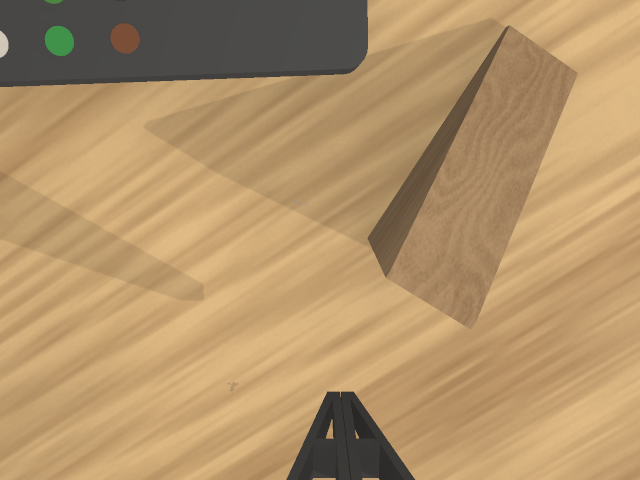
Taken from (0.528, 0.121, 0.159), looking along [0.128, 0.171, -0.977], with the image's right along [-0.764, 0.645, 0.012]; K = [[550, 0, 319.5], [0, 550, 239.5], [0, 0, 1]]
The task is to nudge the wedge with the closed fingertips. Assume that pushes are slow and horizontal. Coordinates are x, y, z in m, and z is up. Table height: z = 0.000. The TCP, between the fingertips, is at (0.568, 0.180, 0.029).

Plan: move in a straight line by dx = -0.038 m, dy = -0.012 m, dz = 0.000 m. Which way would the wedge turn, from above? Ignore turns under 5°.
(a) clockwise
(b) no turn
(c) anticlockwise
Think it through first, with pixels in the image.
The push goes from (340, 400) to (425, 275).
In the image, it goes mostly up.
The center of mass is at (460, 194). Projected to the push's height, it's at (475, 202).
The push's line passes through the center of mass.
Pushing up, through the center of mass, slides it with almost no turn.
Answer: b
